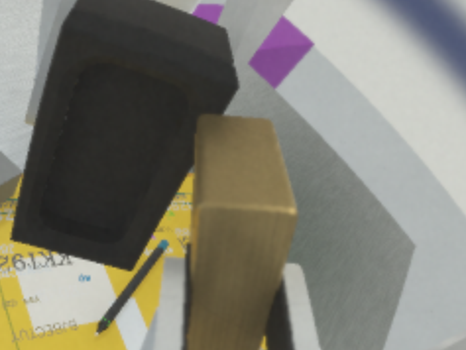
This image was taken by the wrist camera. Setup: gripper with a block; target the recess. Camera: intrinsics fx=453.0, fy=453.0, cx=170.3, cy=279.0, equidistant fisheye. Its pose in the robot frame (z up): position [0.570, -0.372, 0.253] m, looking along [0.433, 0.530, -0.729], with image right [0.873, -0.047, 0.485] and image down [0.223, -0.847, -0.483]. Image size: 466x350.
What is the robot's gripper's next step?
Tilt the block's tail end 2° right and 6° away from the camera, pivoting on its leading end. Turn it 21° clockwise, as seen from its tail end. Move the block 19.6 mm left. Then push it straight in.
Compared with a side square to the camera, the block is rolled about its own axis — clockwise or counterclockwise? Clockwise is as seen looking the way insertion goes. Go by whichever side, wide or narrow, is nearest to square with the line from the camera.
Clockwise
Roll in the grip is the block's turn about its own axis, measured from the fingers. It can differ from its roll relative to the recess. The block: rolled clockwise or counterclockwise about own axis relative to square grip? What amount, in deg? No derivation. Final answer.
0°
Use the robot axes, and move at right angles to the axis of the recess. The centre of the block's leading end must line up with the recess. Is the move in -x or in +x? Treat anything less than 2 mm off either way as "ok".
-x
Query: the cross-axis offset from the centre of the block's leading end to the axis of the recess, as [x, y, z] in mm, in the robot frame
[-18.3, 1.5, -7.2]
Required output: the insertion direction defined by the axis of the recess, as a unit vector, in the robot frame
[0.10, 0.99, -0.04]
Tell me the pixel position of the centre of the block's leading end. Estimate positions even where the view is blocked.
(225,202)
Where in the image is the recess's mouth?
(102,175)
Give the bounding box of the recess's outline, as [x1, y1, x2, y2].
[33, 61, 199, 255]
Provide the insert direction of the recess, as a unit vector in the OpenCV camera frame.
[0.02, -0.80, 0.60]
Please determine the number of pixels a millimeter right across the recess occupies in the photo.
6.2
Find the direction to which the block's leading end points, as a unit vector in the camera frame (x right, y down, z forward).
[0.05, -0.73, 0.69]
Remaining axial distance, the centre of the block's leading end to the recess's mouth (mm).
3.4 mm
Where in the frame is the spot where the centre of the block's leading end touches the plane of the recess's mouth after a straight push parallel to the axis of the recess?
(224,188)
